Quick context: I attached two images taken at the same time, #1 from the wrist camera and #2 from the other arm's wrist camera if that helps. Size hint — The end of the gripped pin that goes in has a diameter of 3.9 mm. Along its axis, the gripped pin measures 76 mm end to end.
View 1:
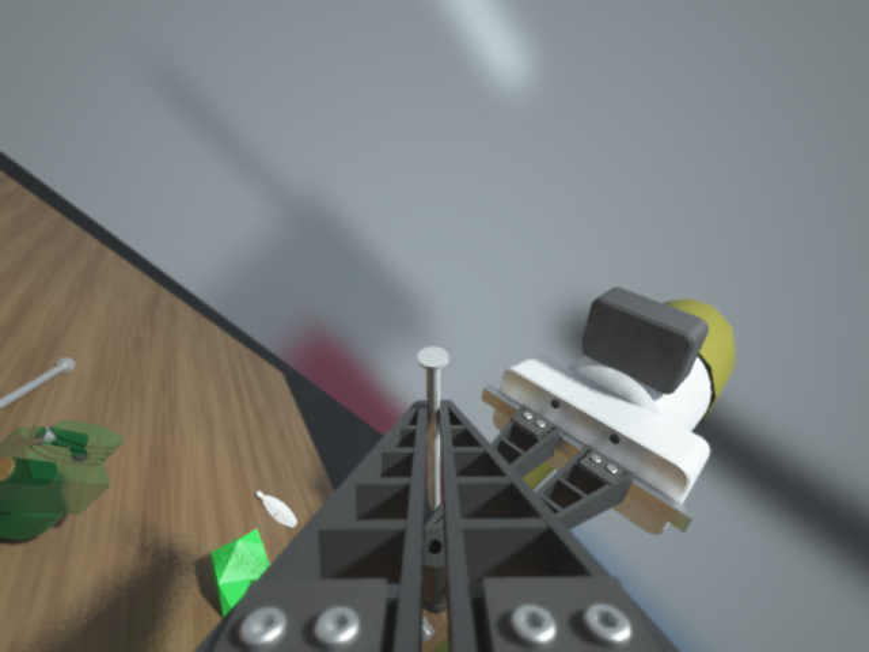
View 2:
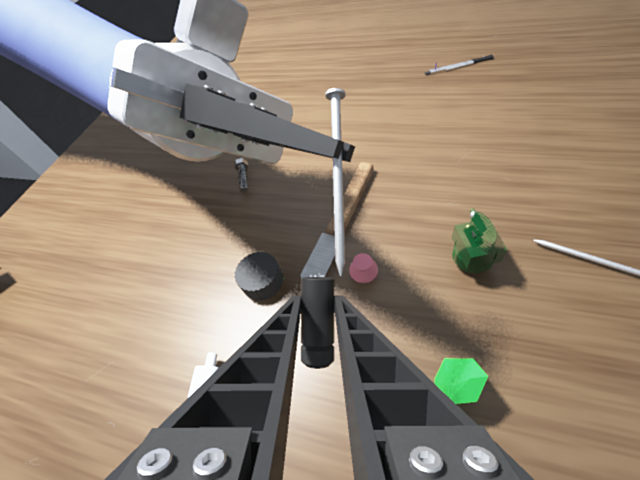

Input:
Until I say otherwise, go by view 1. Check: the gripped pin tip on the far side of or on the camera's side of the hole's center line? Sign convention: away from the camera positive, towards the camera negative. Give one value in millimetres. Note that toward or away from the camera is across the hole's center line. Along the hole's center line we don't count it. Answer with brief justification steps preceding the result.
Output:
View 1: tip at (434, 511), hole at (434, 546)
View 2: tip at (340, 275), hole at (317, 277)
Let g be the gap along the axis, d the offset away from view 1's camera, and s the offset to the right in view 1
s ≈ 0.2 mm
In view 1 it looks 12.0 mm out along the axis: 0.49 g + 0.87 d = 12.0
In view 2 it looks 0.9 mm out along the axis: 1.0 g - 0.04 d - 0.05 s = 0.9
Solving: g = 1.4 mm, d = 13.0 mm
So: +13.0
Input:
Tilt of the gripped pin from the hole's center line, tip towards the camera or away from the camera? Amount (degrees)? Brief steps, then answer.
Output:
Tip at (434, 511)
50 mm back along its center line: (433, 421)
If it were straight, that would be at (431, 417)
The difference has a component of 4.0 px towards the camera
At about 2.39 px/mm, that's 4.0 / 2.39 = 1.7 mm
Its tail end leans asin(1.7 / 50) = 2° that way, so its tip points away from the camera
So: away, 2°
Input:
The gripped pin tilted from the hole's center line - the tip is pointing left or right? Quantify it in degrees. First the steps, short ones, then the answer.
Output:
Tip at (434, 511)
50 mm back along its center line: (433, 421)
If it were straight, that would be at (431, 417)
The difference has a component of 1.9 px right
At about 3.22 px/mm, that's 1.9 / 3.22 = 0.6 mm
Its tail end leans asin(0.6 / 50) = 1° that way, so its tip points left
So: left, 1°
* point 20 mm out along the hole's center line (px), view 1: (433, 513)
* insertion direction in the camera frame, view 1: [0.02, 0.82, 0.57]
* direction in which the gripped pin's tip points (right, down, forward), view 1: [0.00, 0.80, 0.60]
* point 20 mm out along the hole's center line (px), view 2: (318, 231)
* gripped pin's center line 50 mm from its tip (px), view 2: (337, 154)
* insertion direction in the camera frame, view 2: [-0.01, 1.00, -0.05]
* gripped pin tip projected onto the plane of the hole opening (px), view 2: (340, 279)
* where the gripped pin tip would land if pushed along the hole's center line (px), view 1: (434, 513)
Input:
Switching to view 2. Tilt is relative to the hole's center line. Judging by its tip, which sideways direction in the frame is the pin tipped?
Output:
Right
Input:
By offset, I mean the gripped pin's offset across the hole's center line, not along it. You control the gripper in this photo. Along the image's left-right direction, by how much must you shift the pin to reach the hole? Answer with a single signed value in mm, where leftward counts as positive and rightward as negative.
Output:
+9.6 mm
